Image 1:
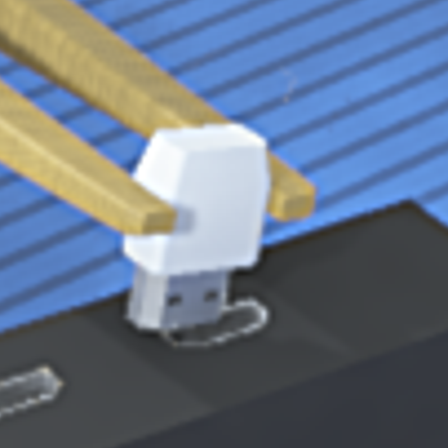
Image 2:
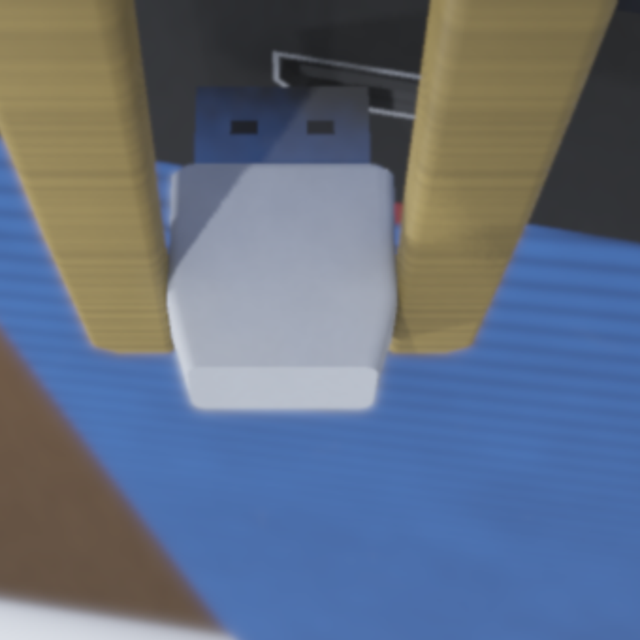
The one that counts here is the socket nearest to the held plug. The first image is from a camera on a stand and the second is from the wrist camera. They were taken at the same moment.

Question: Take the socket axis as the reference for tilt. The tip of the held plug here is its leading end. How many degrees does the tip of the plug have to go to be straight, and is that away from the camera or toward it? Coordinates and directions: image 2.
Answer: 5°, toward the camera

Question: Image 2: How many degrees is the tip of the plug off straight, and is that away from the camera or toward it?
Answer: 5°, away from the camera

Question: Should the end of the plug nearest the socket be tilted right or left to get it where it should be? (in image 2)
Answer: right

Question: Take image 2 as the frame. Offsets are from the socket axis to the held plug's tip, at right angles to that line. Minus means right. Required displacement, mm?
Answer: -6.4 mm

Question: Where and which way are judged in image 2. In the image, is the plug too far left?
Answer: Yes

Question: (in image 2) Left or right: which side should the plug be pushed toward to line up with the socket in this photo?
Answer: right
